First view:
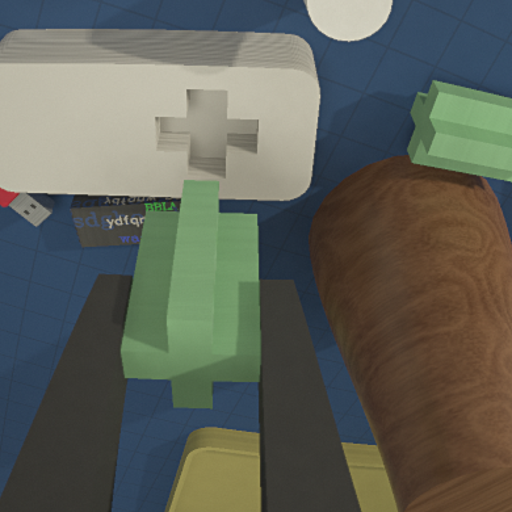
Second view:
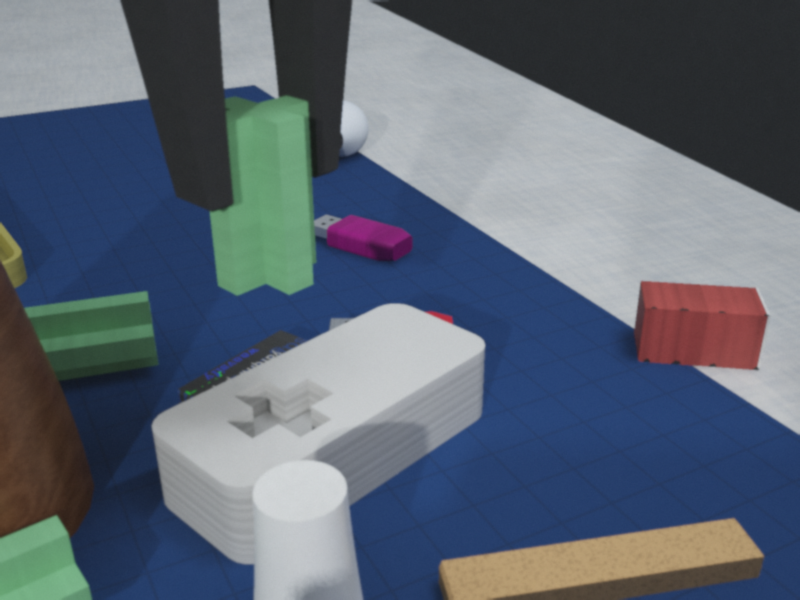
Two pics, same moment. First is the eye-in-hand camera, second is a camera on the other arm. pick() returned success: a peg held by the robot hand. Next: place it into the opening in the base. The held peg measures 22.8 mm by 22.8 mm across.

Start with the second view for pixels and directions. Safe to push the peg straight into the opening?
Yes. It's lined up and straight, so push it straight in.
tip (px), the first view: [201, 225]
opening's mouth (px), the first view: [206, 135]
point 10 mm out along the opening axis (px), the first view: [204, 156]
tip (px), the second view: [268, 273]
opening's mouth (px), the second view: [281, 407]
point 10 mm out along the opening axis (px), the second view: [278, 372]
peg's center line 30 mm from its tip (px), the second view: [257, 146]
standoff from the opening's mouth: 37.0 mm
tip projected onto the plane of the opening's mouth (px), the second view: [279, 409]
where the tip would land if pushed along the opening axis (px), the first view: [209, 134]
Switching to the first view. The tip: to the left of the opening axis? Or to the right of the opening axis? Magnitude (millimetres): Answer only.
right, 0.8 mm
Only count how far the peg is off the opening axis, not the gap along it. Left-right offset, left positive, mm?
-0.8 mm
